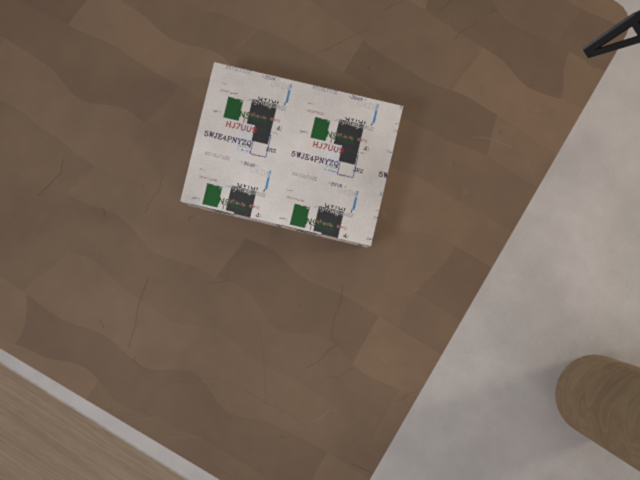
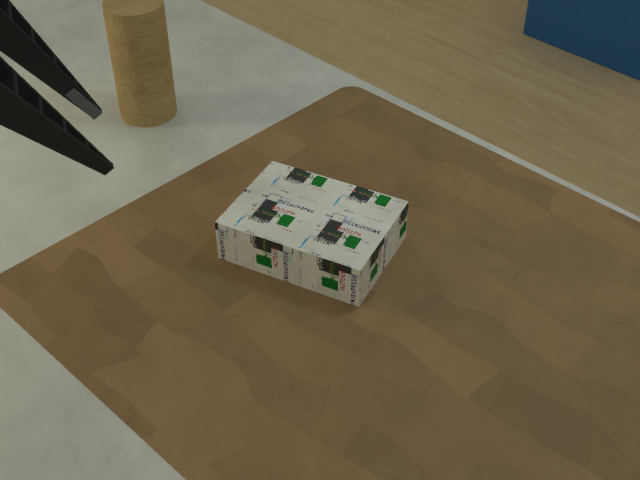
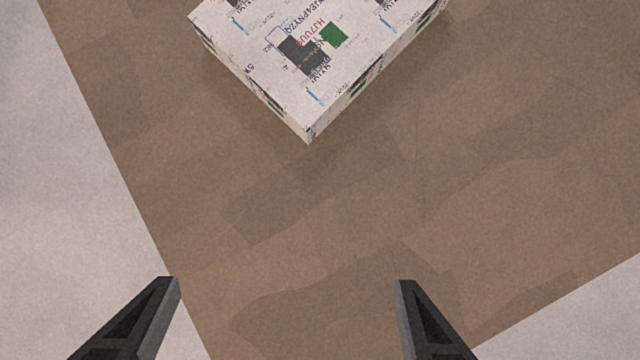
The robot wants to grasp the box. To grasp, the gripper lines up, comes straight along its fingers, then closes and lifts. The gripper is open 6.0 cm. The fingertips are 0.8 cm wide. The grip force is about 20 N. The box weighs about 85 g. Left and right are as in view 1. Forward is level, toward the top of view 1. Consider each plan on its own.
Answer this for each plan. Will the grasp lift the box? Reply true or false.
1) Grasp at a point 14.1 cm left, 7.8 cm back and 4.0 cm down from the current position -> false
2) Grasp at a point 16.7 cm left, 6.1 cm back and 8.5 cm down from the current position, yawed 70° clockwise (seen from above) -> false
